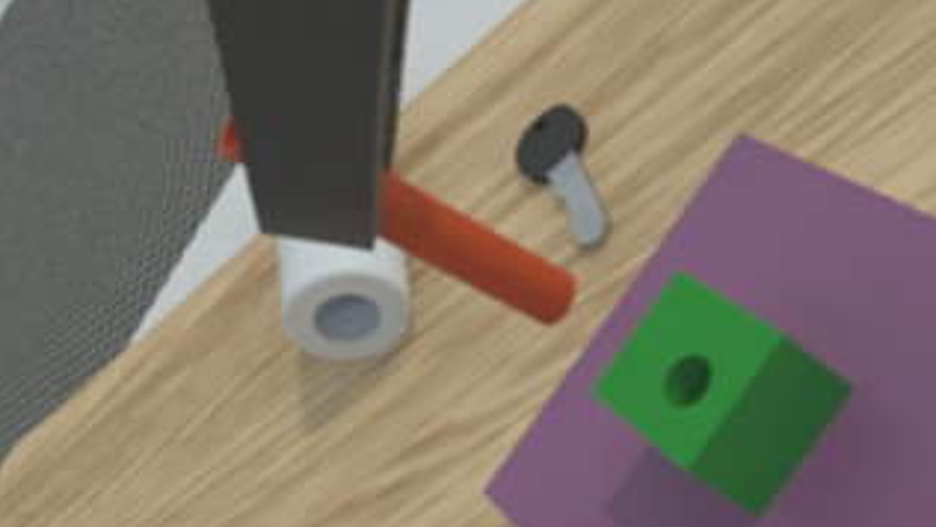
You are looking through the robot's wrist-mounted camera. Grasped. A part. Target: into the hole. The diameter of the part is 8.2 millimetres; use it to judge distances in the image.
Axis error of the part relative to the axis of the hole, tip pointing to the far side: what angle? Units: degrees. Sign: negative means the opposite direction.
-1

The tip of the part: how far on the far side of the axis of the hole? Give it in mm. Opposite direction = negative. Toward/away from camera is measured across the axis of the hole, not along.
2.7

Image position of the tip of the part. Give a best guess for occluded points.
[555, 298]

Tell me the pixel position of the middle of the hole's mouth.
[687, 381]

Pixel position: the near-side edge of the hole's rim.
[705, 393]

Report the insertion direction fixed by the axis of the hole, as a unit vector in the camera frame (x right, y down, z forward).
[0.73, 0.50, 0.47]

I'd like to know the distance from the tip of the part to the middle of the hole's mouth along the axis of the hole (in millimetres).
26.4

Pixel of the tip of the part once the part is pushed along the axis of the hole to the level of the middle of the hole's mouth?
[672, 378]

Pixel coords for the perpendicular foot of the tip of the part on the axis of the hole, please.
[569, 299]

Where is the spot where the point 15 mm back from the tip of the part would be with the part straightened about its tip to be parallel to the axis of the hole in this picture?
[481, 247]
